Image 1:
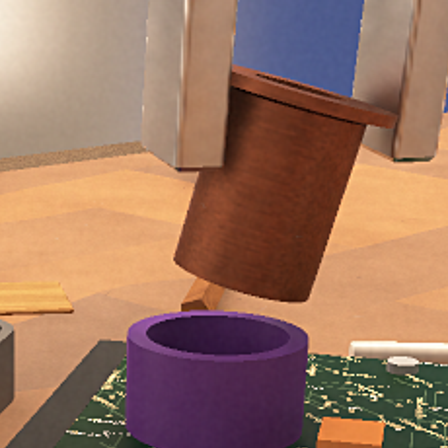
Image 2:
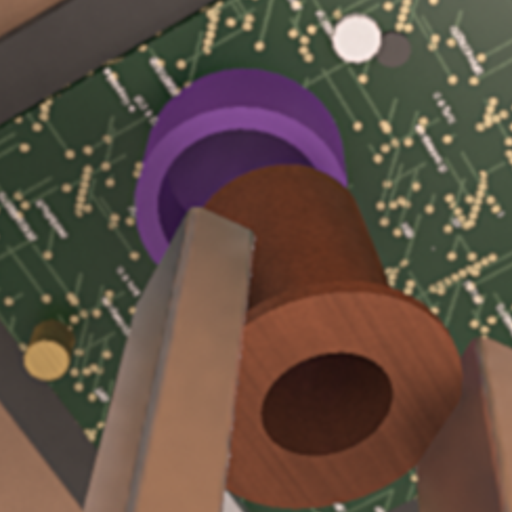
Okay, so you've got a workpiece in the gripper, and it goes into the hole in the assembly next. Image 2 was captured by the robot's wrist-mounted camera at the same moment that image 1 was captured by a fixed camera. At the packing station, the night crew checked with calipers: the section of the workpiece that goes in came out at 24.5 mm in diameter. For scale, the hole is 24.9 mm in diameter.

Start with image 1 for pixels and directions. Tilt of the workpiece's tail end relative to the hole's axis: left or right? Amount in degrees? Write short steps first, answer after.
Leading end at [241, 278]
30 mm back along its center line: [295, 105]
If it were straight, that would be at [250, 99]
The difference has a component of 45.2 px right
At about 6.1 px/mm, that's 45.2 / 6.1 = 7.4 mm
Its tail end leans asin(7.4 / 30) = 14° that way, so its leading end points left
Answer: Right, 14°
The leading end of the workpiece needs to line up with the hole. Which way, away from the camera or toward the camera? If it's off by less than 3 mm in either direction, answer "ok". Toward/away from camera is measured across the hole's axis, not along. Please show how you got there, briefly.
Image 1: leading end at [241, 278], hole at [217, 334]
Image 2: leading end at [277, 238], hole at [242, 207]
Let g be the gap along the axis, d the offset away from image 1's camera, and s the offset to the right in image 1
s ≈ 3.5 mm
In image 1 it looks 9.9 mm out along the axis: 0.96 g + 0.27 d = 9.9
In image 2 it looks 4.0 mm out along the axis: 0.43 g - 0.61 d + 0.66 s = 4.0
Solving: g = 9.3 mm, d = 3.8 mm
Answer: Toward
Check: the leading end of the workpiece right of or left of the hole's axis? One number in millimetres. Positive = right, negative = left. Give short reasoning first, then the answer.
Leading end at [241, 278], hole at [217, 334]
Gap along the axis ≈ 9.2 mm
Pushed straight in, it lands at [238, 329]
Its miss has a component of 20.3 px right
Scale that way ≈ 5.75 px/mm
Offset = 20.3 / 5.75 = 3.5 mm
Answer: +3.5
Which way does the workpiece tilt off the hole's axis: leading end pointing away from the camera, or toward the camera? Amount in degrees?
Toward, 2°
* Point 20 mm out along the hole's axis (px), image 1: [223, 219]
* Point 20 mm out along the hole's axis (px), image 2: [237, 272]
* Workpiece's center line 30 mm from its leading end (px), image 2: [322, 387]
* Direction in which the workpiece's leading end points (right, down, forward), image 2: [-0.20, -0.44, 0.87]
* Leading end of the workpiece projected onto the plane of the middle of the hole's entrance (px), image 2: [277, 209]
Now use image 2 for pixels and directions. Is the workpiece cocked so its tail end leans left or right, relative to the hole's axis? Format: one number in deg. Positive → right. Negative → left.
+11
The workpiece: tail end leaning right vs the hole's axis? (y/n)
Yes
